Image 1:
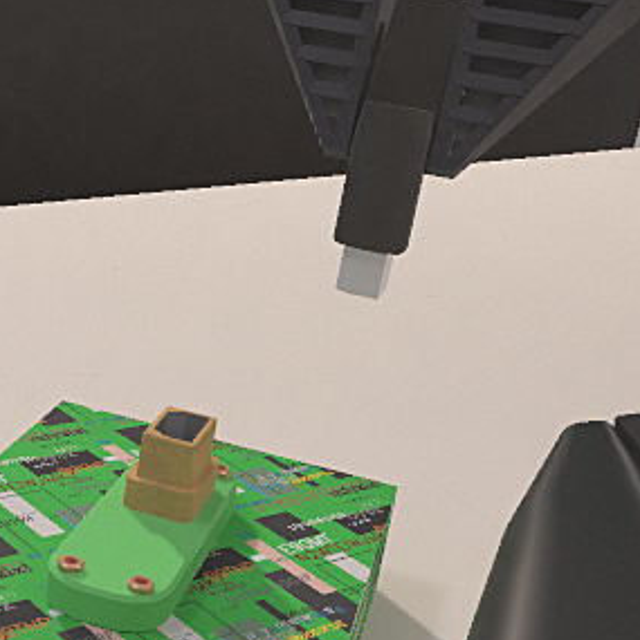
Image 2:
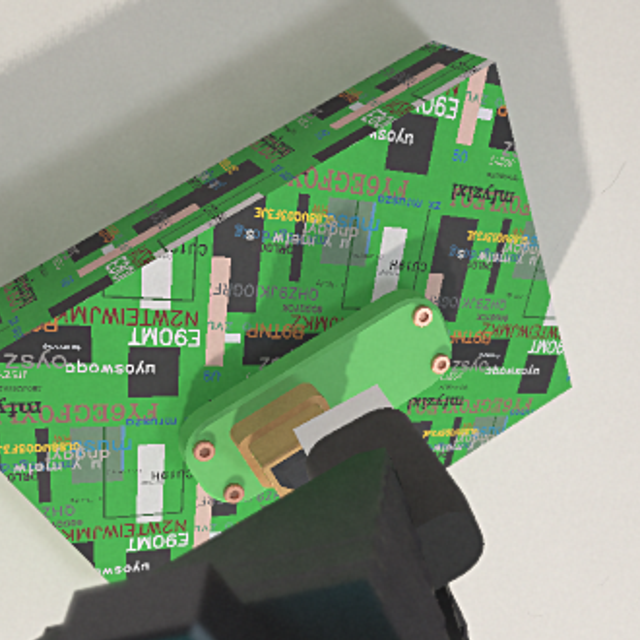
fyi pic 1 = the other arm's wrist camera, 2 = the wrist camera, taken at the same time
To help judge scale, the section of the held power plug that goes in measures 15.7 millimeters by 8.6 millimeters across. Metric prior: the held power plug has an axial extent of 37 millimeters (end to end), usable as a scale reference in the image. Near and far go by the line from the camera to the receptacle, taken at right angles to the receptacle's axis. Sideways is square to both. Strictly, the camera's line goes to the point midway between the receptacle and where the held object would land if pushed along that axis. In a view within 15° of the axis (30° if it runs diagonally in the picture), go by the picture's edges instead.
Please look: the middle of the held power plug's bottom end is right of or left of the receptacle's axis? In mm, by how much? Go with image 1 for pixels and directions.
32 mm right
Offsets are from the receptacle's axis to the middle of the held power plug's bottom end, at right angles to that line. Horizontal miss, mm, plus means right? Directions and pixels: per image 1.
32 mm
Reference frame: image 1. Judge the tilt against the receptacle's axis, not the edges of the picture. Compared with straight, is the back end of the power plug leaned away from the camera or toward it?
Away from the camera
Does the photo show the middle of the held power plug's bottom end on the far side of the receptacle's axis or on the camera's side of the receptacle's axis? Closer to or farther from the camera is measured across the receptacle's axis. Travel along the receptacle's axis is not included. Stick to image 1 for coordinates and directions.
camera's side
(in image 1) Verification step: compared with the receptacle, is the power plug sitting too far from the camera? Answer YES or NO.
NO
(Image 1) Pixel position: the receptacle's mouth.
(181, 425)
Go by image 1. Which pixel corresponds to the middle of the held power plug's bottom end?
(360, 290)
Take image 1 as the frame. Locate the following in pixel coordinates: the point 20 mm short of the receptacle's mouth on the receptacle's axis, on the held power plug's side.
(195, 339)
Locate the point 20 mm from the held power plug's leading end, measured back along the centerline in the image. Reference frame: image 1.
(381, 192)
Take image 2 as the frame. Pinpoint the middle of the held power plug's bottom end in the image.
(344, 425)
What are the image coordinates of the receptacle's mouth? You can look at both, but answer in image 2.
(309, 463)
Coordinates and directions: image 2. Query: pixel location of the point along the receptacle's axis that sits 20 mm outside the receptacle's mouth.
(344, 509)
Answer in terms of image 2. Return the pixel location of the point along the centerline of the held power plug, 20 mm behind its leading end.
(385, 491)
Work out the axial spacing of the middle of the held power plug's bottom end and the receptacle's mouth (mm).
40
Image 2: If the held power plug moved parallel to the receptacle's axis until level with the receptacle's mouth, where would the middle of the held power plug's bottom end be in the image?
(264, 333)
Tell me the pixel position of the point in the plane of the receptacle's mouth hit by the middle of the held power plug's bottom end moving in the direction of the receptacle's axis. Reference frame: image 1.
(324, 471)
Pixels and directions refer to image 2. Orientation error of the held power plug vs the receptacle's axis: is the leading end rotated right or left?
right
